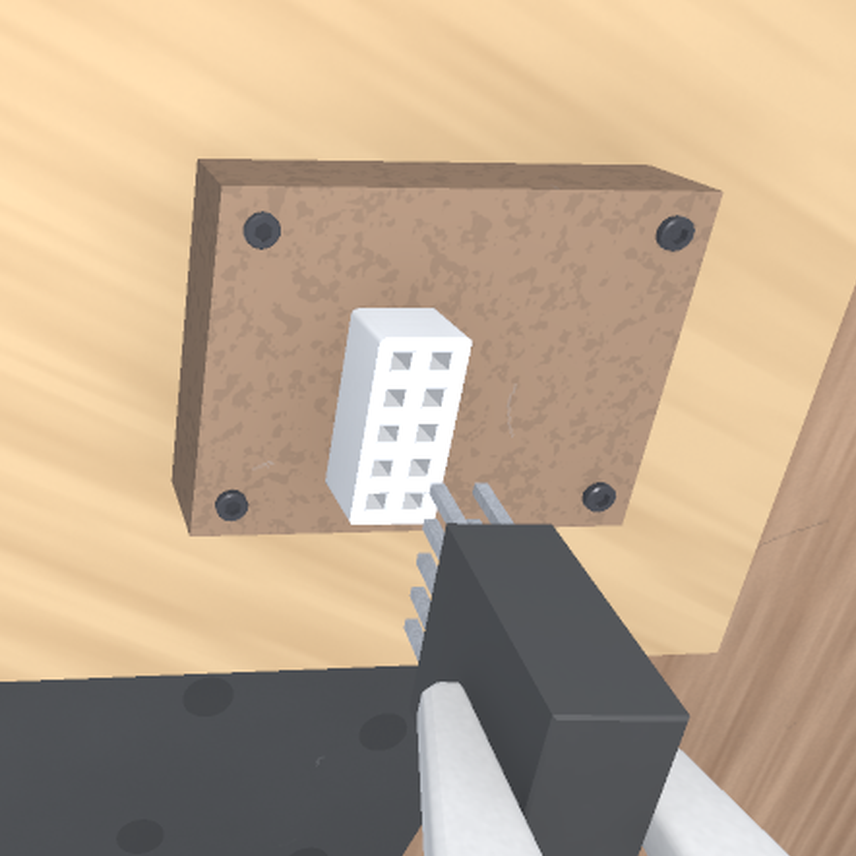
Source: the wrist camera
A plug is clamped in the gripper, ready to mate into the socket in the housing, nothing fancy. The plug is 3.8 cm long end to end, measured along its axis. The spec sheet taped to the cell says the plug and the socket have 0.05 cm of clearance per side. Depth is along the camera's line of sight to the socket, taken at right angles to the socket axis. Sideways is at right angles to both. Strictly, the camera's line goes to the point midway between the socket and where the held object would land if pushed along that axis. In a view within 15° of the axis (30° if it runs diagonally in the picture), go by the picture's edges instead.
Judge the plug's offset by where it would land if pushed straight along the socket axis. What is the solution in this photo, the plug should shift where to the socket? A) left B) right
B
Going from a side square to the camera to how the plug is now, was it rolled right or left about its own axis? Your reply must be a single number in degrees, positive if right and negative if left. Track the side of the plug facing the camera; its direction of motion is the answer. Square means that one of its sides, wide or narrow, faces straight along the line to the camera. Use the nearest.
30
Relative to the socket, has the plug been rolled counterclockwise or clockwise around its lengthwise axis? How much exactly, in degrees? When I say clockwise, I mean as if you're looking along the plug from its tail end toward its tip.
counterclockwise, 2 deg
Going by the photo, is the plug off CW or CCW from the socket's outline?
It's off 2° CCW.
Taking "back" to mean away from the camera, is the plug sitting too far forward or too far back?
too far back
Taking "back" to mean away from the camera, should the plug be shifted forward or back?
forward
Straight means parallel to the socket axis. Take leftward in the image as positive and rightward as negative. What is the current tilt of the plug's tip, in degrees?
-6°
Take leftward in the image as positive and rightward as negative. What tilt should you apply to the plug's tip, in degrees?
6°
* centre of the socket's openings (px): (408, 435)
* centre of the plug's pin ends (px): (444, 558)
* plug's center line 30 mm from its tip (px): (547, 757)
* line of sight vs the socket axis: 37 deg
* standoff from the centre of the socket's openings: 11.6 mm
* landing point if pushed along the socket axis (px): (406, 506)
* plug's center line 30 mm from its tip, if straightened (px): (581, 748)
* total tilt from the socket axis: 6 deg
